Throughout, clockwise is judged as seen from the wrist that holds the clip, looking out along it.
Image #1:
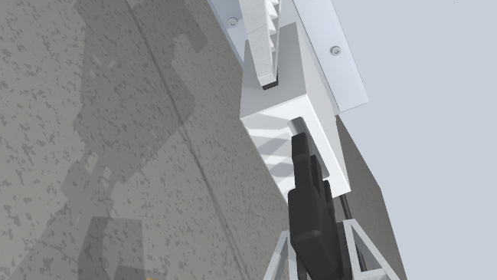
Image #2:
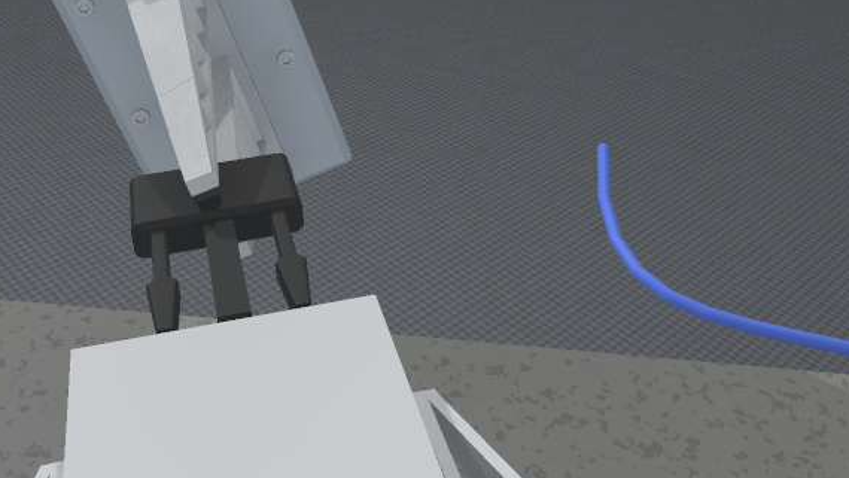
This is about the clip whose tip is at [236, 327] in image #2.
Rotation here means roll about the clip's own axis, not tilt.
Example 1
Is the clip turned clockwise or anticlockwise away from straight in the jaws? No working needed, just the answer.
Anticlockwise
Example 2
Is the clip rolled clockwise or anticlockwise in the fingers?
Anticlockwise
